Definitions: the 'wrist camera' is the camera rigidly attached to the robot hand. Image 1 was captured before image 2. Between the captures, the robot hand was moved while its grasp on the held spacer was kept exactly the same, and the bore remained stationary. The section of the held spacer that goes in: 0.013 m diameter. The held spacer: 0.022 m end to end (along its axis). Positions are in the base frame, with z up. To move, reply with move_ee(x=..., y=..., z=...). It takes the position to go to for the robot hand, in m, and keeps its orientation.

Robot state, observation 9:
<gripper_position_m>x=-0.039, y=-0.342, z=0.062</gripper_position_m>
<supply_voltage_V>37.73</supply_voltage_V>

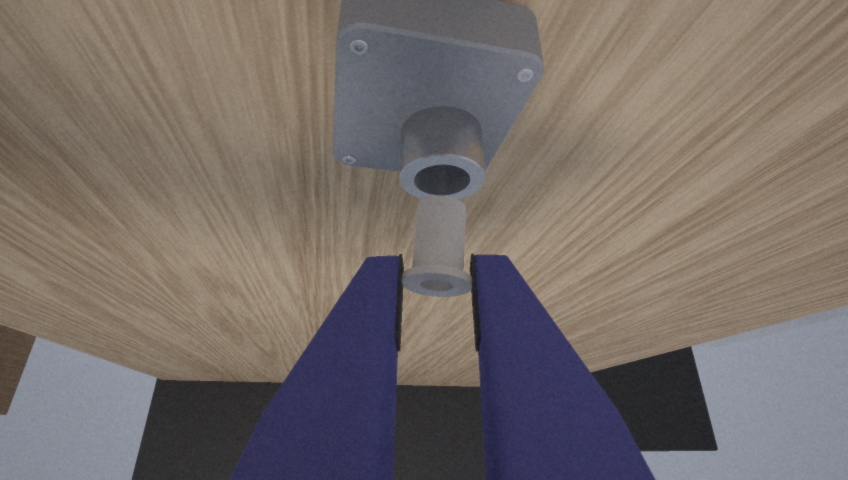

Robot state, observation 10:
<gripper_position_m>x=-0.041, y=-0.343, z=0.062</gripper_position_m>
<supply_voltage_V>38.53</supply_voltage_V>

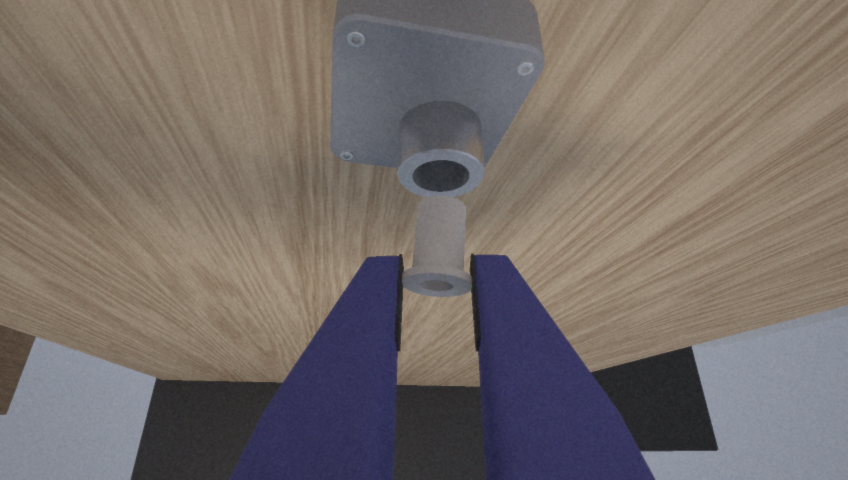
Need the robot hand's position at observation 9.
x=-0.039, y=-0.342, z=0.062

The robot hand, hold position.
move_ee(x=-0.041, y=-0.343, z=0.062)

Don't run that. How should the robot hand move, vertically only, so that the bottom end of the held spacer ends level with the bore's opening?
move_ee(x=-0.041, y=-0.343, z=0.050)
